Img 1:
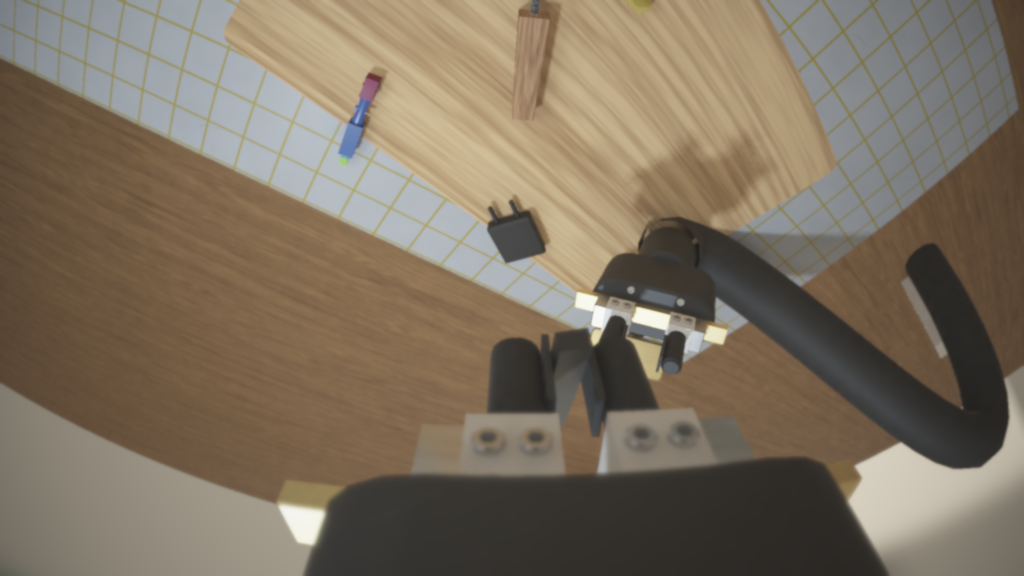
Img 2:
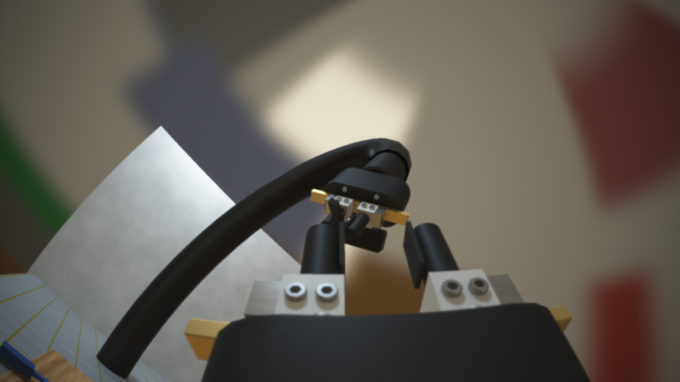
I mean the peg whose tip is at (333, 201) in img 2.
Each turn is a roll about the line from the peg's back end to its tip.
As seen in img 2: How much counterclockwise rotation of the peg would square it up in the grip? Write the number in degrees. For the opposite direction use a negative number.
10
